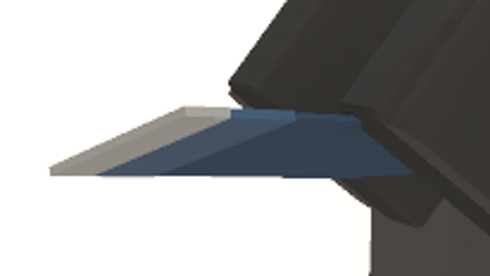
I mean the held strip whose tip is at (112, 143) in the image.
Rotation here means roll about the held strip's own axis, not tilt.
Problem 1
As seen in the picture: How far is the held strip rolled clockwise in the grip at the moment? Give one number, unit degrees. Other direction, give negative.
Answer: -19
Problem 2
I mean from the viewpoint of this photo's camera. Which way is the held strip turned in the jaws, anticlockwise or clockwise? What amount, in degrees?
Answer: 19° anticlockwise
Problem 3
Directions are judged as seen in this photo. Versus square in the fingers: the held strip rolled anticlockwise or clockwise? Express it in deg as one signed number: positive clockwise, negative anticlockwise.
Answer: -19
